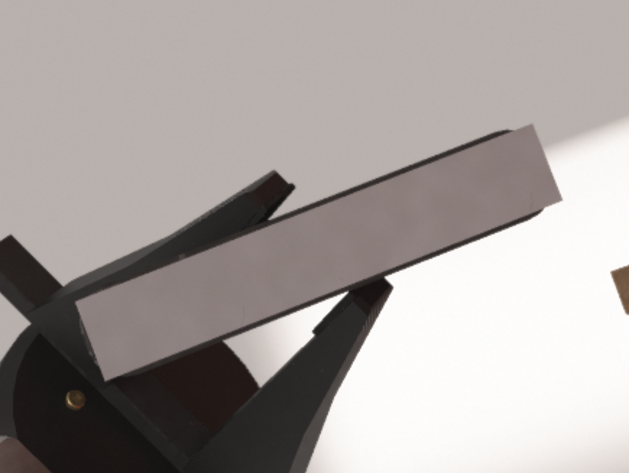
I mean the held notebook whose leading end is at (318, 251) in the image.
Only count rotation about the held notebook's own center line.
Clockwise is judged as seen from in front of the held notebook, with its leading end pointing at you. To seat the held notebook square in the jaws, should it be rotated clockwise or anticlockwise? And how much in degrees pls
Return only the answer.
anticlockwise, 24°
